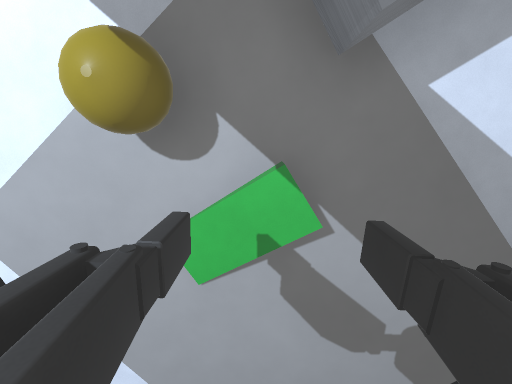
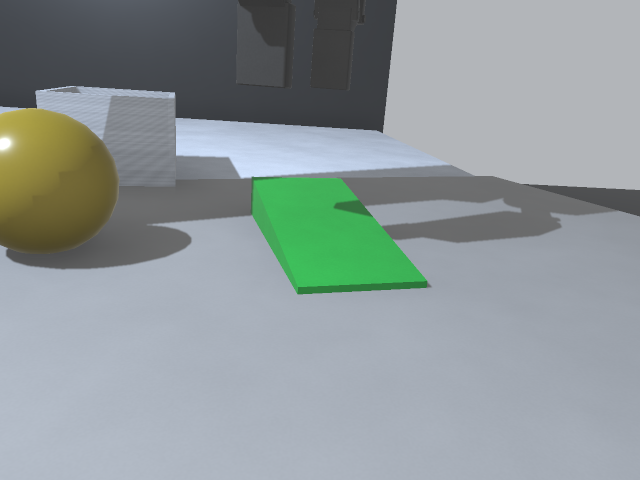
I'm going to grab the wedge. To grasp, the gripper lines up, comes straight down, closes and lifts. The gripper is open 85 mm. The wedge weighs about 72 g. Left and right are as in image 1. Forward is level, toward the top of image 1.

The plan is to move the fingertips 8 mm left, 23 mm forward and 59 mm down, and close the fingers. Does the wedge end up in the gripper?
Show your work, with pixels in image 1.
Open fingertips: [201, 169] and [318, 175]
Their height above the table: 14 mm
Way in: clear.
The fingers overlap it by 8 mm from their tips.
They meet a corner or a slope.
That's too steep for friction to hold.
Answer: No
